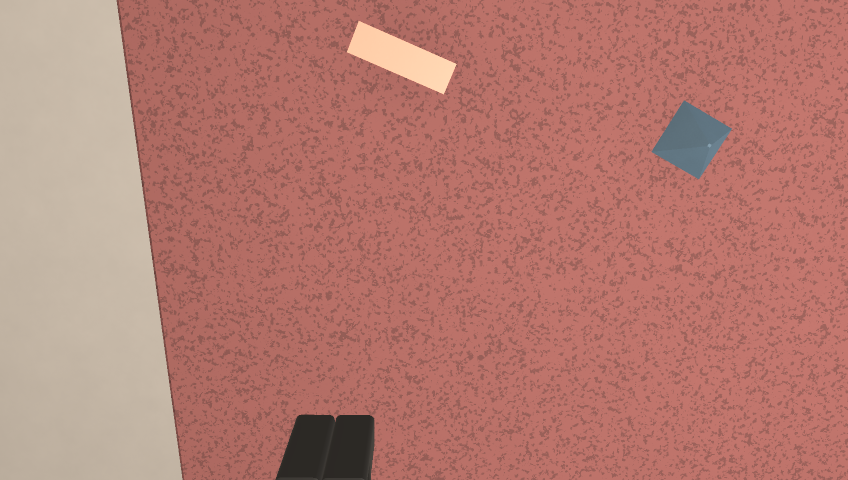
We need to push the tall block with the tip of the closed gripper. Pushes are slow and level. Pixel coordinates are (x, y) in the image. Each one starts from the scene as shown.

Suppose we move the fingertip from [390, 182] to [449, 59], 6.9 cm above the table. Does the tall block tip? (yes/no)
yes

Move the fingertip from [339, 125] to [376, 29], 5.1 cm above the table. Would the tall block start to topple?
Yes.
